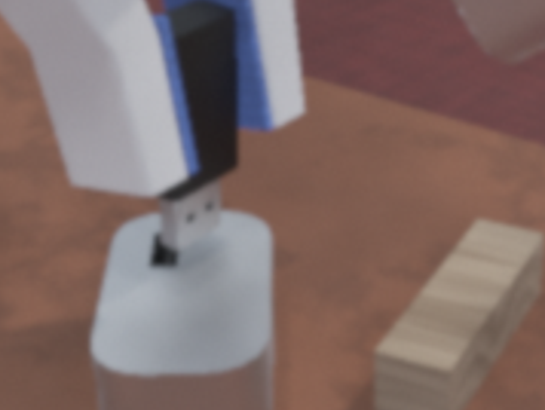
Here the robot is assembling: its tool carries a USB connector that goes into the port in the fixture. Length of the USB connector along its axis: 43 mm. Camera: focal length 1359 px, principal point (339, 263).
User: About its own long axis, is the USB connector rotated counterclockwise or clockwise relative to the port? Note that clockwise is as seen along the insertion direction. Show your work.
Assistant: Across its leading end, its midline runs from (182, 231) to (200, 238)
Matched to the port, that would run from (179, 234) to (203, 235)
So it's rolled about 37° clockwise
So: clockwise

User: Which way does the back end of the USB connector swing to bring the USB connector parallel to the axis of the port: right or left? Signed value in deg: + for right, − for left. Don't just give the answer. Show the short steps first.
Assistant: Leading end at (191, 235)
30 mm back along its center line: (186, 87)
If it were straight, that would be at (179, 88)
The difference has a component of 6.9 px right
At about 5.73 px/mm, that's 6.9 / 5.73 = 1.2 mm
Its back end leans asin(1.2 / 30) = 2° that way, so its leading end points left
So: -2

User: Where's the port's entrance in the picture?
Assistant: (165, 249)

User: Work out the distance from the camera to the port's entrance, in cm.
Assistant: 25.8 cm

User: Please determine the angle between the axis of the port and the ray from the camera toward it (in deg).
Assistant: 59°

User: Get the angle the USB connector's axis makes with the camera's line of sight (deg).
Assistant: 59°

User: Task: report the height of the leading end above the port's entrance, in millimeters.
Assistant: 3.0 mm

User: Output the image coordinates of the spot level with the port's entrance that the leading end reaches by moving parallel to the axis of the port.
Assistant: (192, 248)
